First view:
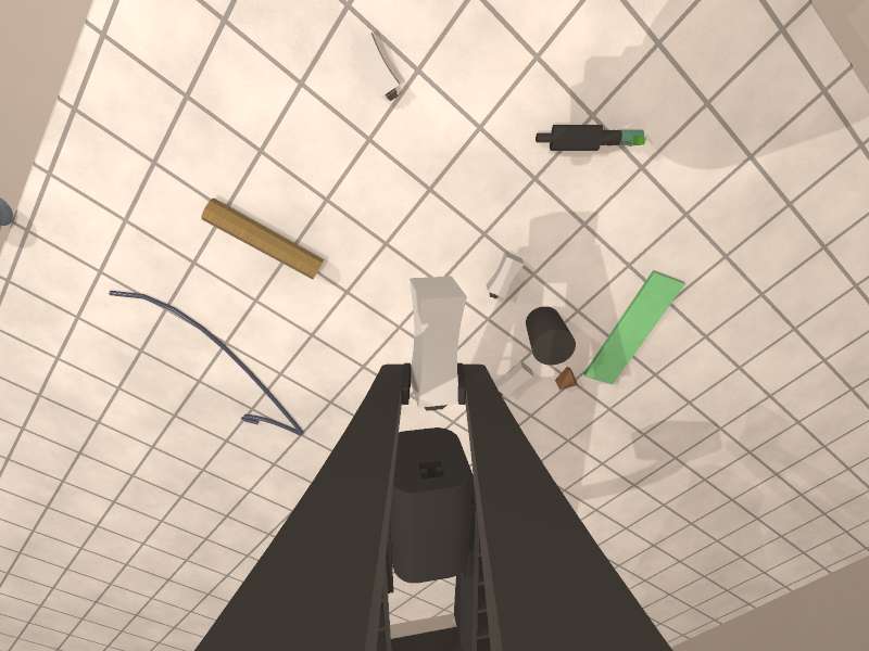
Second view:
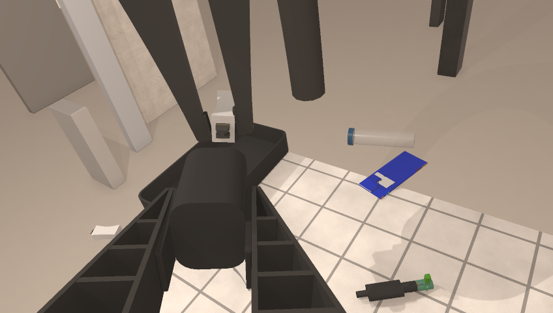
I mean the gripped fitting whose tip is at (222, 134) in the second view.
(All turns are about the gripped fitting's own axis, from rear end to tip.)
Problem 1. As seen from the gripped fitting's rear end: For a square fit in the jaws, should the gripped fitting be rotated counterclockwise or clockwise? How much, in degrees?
12° clockwise
